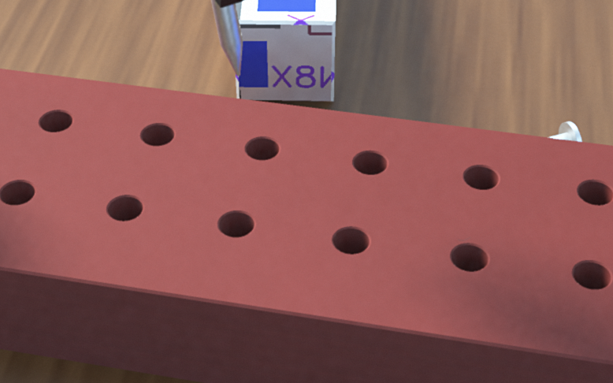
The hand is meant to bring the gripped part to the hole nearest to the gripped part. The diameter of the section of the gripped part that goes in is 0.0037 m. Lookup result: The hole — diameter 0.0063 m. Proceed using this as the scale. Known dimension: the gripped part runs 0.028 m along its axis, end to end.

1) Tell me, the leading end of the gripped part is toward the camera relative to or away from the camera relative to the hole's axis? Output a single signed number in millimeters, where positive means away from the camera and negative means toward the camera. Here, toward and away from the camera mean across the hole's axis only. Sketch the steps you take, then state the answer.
Bottom at (238, 75), hole at (236, 223)
Gap along the axis ≈ 27.8 mm
Pushed straight in, it lands at (244, 198)
Its miss has a component of 25.3 px away from the camera
Scale that way ≈ 3.89 px/mm
Offset = 25.3 / 3.89 = 6.5 mm
So: 6.5
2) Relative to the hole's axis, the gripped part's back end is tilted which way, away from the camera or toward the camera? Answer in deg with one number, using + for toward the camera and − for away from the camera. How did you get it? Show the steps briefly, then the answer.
If it were straight, the gripped part would be seen about 52° from end-on
It's seen about 74° from end-on
Its back end leans 74 - 52 = 22° away from the camera, so its bottom points toward the camera
So: -22
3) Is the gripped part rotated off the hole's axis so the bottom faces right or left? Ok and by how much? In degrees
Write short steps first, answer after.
Bottom at (238, 75)
10 mm back along its center line: (226, 16)
If it were straight, that would be at (235, 25)
The difference has a component of 9.0 px left
At about 6.27 px/mm, that's 9.0 / 6.27 = 1.4 mm
Its back end leans asin(1.4 / 10) = 8° that way, so its bottom points right
So: 8 degrees right
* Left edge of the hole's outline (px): (218, 224)
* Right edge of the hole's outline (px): (254, 222)
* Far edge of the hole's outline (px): (235, 211)
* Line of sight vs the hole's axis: 45 degrees
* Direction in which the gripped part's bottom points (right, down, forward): [0.18, 0.89, 0.41]
